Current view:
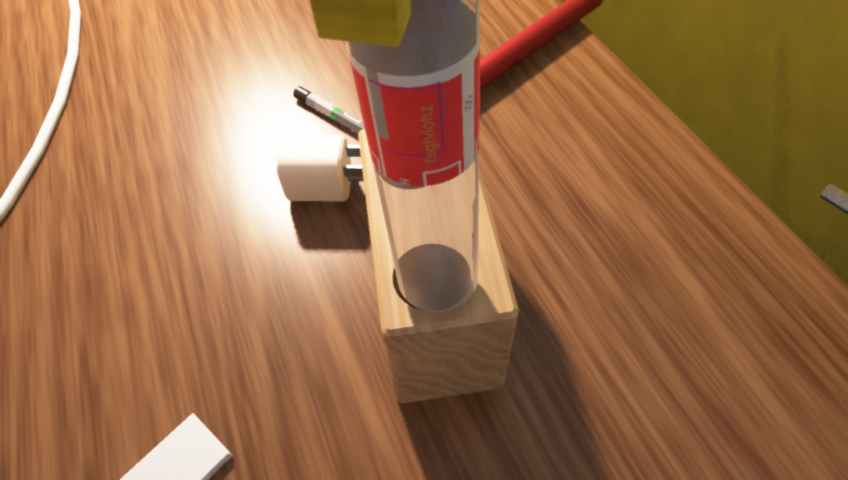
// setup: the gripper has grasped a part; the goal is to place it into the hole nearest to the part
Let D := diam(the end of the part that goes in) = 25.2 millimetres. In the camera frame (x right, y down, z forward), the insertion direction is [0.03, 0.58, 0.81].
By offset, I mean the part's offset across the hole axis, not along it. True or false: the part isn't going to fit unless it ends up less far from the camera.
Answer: False

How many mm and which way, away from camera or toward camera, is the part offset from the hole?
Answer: 3.5 mm toward the camera.

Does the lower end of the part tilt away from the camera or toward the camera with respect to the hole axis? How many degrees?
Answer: 1° away

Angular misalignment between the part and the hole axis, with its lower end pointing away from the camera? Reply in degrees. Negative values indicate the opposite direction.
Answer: 1

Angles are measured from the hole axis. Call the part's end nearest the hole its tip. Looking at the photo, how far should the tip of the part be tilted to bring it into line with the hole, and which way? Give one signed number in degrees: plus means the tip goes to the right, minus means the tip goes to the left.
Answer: -2°

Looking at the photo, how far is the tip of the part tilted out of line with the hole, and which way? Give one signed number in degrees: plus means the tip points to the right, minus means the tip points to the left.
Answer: 2°
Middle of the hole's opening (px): [431, 276]
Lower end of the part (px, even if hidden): [438, 277]
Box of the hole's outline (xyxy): [392, 243, 471, 311]
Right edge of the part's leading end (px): [474, 275]
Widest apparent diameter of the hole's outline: 79 px
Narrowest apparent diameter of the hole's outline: 67 px
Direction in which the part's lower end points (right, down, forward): [0.07, 0.56, 0.82]
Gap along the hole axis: 4.4 mm
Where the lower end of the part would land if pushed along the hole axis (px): [438, 285]
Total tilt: 2°
